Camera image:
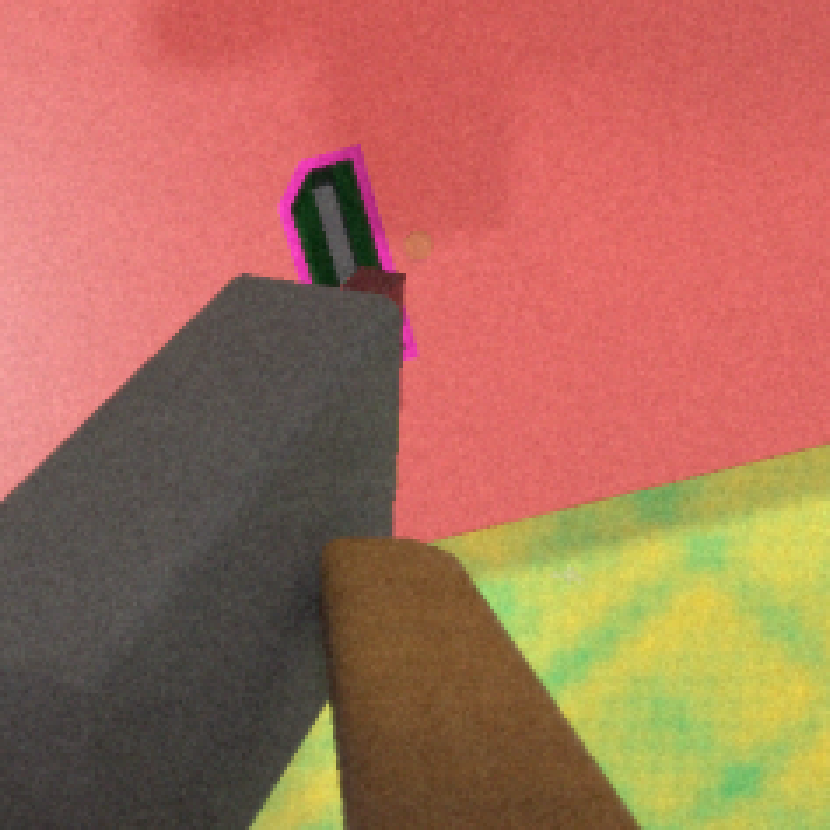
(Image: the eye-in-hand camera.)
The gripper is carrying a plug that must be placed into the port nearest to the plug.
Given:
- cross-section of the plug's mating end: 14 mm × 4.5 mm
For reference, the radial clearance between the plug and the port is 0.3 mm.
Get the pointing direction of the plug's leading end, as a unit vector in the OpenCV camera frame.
[0.41, -0.36, 0.84]
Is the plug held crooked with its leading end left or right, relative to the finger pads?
right
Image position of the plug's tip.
x=365, y=376
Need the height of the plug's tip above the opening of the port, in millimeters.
23.9 mm
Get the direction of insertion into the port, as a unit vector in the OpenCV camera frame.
[0.07, -0.31, 0.95]
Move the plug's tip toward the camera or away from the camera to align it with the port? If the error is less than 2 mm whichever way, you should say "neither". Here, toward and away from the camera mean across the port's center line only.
neither
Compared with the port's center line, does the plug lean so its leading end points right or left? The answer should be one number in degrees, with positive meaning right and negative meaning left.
21
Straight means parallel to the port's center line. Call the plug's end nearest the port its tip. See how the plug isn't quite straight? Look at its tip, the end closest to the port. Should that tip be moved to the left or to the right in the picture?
Left
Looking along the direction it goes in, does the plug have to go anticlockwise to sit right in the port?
Yes
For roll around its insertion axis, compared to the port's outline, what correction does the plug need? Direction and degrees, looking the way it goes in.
Counterclockwise 17°
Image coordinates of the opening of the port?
x=343, y=264
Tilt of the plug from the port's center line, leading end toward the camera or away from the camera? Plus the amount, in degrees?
toward, 2°
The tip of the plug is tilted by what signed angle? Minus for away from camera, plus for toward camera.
+2°
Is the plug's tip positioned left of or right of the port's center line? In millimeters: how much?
right, 0.6 mm
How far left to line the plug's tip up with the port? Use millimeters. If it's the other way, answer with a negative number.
0.6
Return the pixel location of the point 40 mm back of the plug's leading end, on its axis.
x=61, y=759
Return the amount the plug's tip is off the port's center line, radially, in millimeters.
0.7 mm
